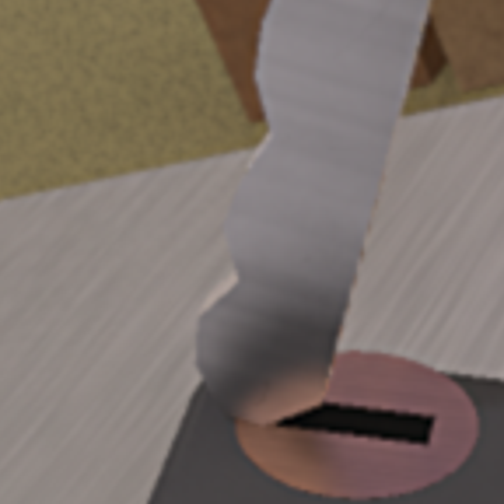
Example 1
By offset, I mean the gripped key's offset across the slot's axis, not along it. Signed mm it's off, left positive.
7 mm

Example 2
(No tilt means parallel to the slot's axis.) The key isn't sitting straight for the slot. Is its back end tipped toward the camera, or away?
Toward

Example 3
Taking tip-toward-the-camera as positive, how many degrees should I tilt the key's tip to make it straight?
4 degrees

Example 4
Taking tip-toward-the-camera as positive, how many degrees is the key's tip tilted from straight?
-4 degrees

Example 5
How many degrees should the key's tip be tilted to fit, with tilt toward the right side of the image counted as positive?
11°

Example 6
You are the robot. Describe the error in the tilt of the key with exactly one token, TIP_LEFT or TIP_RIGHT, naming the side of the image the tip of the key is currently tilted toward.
TIP_LEFT

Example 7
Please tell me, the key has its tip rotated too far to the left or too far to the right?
Too far to the left.

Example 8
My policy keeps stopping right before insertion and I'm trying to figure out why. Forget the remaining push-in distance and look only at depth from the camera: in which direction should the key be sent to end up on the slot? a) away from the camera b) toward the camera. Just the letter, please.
b

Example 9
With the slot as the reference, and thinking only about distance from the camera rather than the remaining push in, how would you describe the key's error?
Further from the camera than the target

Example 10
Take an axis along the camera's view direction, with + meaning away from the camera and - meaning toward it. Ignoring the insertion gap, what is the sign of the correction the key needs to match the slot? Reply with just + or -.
-
